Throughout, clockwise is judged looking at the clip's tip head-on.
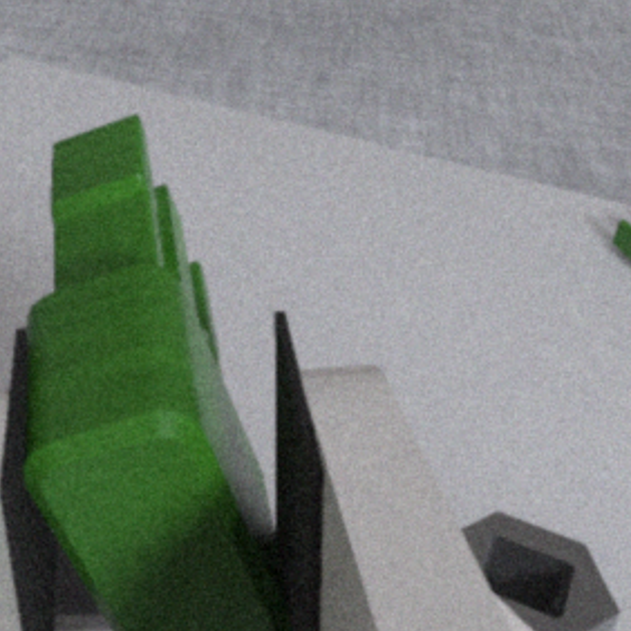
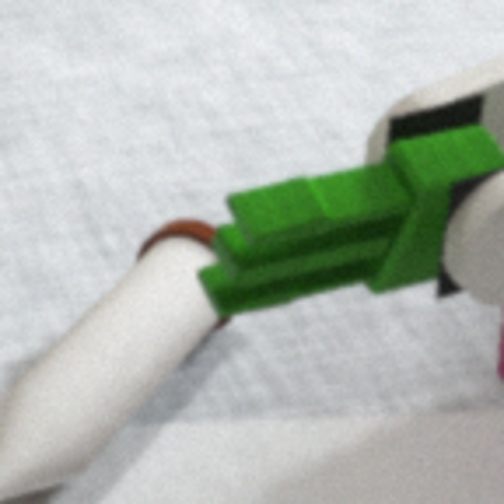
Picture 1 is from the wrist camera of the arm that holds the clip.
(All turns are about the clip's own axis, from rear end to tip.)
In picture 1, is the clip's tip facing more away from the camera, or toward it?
Away
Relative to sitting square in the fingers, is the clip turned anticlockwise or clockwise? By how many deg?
Clockwise, 17°
